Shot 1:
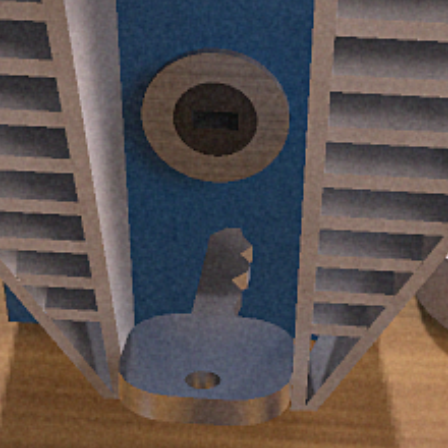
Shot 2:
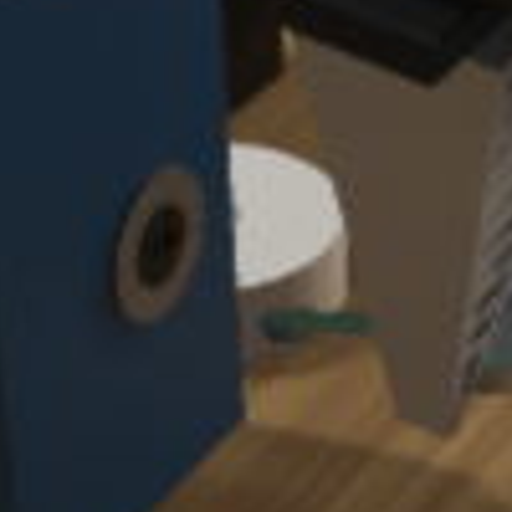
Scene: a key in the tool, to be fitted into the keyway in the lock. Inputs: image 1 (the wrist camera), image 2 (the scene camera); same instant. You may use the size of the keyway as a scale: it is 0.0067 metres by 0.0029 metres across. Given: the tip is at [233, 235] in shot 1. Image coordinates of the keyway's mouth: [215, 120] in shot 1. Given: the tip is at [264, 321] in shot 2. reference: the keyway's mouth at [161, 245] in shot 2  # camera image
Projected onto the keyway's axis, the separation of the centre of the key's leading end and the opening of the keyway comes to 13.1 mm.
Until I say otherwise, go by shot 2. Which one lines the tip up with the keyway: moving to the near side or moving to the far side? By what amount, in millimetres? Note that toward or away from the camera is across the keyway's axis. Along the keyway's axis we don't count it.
9.5 mm to the near side
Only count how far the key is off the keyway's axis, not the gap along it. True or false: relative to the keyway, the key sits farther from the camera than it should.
True
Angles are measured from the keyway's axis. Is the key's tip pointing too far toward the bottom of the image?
Yes
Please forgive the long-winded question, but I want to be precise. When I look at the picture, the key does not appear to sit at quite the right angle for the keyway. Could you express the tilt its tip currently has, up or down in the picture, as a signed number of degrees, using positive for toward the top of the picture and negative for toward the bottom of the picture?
-10°
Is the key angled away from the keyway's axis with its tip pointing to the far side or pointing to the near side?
far side
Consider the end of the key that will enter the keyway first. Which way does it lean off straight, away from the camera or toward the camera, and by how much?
Away from the camera, 8°
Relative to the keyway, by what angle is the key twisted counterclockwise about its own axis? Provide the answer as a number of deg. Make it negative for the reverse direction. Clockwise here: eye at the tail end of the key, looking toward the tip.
0
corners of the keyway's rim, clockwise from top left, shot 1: [191, 110], [238, 112], [238, 130], [192, 127]
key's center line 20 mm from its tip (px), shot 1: [221, 298]
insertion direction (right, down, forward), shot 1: [0.07, -0.68, 0.73]
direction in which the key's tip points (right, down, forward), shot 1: [0.07, -0.50, 0.86]
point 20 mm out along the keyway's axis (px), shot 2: [291, 284]
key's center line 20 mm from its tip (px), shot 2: [390, 332]
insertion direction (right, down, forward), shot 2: [-0.89, -0.26, 0.36]
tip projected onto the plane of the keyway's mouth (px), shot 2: [181, 296]
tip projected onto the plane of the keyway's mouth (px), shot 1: [240, 182]
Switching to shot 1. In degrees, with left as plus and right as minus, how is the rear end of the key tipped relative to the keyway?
+2°
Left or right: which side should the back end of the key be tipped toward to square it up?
Right
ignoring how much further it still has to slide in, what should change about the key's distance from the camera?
make it closer
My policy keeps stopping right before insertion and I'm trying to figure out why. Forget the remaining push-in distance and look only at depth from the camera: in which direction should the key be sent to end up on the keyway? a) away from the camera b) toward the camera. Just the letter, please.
b
